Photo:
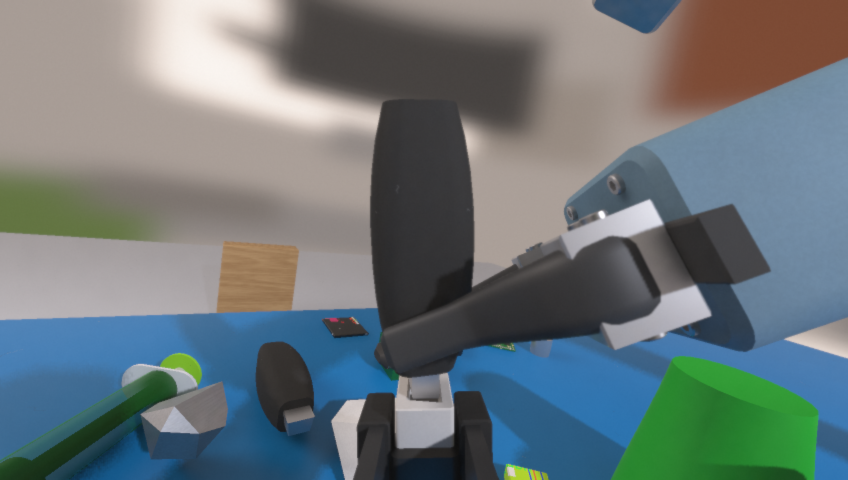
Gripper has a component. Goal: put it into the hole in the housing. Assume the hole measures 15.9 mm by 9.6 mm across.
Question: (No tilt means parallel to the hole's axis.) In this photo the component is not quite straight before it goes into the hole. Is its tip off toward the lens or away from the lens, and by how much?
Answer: Away from the lens, 11°

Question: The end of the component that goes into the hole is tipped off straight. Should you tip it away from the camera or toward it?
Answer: toward

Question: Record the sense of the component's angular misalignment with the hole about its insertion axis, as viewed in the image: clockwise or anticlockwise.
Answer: anticlockwise

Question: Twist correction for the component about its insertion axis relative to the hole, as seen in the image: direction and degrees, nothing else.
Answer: clockwise 9°
